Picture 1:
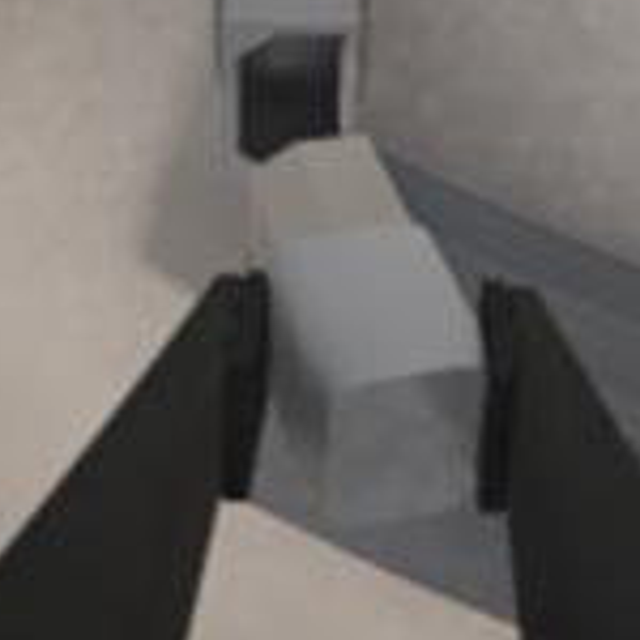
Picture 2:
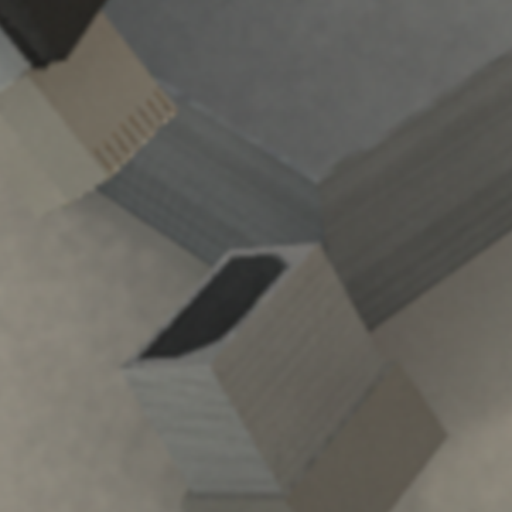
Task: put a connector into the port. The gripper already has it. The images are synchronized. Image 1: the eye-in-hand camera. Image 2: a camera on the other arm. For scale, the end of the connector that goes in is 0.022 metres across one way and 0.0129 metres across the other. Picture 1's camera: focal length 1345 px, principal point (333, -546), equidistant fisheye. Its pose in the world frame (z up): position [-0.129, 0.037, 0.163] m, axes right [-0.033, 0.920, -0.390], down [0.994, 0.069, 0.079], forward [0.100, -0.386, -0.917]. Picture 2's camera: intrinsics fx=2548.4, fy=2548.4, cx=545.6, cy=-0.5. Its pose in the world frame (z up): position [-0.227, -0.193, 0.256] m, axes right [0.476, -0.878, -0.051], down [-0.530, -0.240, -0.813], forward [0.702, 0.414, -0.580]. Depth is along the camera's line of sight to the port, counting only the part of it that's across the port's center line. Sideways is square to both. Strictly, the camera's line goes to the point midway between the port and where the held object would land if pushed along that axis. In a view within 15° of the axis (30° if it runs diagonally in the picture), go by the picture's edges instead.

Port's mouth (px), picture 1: (289, 106)
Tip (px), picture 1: (306, 217)
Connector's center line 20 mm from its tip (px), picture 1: (353, 332)
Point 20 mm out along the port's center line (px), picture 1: (288, 198)
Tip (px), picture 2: (116, 157)
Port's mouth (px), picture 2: (220, 305)
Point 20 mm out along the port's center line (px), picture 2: (150, 183)
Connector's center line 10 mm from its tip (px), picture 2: (69, 97)
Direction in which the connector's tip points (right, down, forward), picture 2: [0.58, 0.79, 0.21]
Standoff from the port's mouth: 25 mm
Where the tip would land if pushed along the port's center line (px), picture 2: (204, 311)
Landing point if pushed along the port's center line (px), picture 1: (305, 99)
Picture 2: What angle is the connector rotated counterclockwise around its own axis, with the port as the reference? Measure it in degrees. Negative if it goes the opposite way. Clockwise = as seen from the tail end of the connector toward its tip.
1
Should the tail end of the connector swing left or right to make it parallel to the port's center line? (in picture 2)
Right
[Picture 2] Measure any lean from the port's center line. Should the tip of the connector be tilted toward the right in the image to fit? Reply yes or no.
no
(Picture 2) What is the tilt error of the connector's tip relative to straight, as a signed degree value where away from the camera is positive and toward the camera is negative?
-11°
